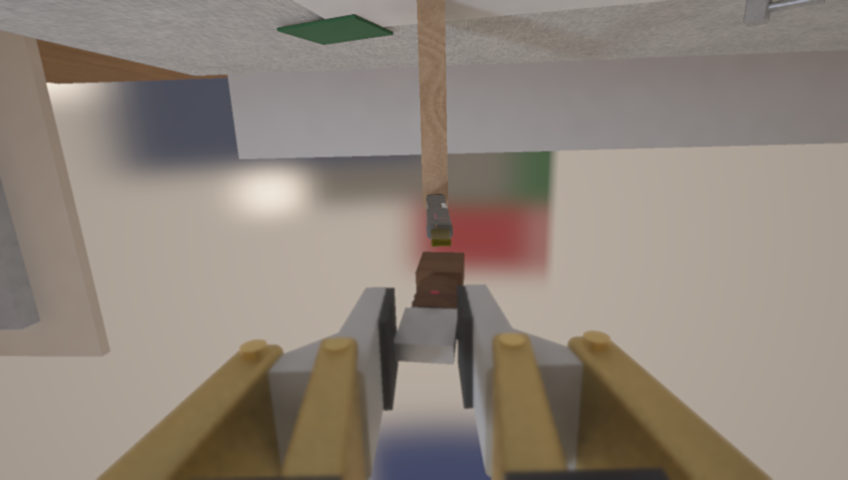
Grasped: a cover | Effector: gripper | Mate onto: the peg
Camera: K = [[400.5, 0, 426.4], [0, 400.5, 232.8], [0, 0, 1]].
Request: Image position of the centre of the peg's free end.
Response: x=441, y=243
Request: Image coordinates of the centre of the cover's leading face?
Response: x=443, y=264
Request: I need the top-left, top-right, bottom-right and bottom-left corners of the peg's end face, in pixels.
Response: x=432, y=240, x=450, y=240, x=450, y=245, x=432, y=246
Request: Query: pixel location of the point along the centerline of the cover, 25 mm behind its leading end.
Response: x=435, y=299
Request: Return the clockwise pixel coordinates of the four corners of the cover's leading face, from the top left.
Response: x=422, y=251, x=464, y=252, x=464, y=276, x=423, y=275
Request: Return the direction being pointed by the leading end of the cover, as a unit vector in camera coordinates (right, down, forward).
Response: [0.14, -0.36, 0.92]
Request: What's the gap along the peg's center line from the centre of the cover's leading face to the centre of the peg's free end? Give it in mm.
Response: 29.3 mm
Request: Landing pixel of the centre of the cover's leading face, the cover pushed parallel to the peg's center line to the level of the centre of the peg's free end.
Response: x=440, y=243
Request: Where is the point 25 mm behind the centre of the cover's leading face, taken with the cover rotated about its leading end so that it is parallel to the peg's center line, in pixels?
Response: x=446, y=289
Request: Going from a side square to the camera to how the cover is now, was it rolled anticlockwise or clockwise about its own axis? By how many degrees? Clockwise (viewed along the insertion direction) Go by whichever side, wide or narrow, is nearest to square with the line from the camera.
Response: 13° anticlockwise
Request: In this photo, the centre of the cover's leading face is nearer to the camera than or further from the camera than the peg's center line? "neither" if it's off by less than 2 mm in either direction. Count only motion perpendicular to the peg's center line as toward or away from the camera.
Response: neither
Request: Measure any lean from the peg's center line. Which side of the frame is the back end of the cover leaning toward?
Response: Left
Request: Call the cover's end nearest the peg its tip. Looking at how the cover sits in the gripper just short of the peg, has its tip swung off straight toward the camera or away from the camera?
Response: Its tip has swung 7° toward the camera.
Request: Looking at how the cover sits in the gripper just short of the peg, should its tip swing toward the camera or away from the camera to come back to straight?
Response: Its tip should swing 7° away from the camera.
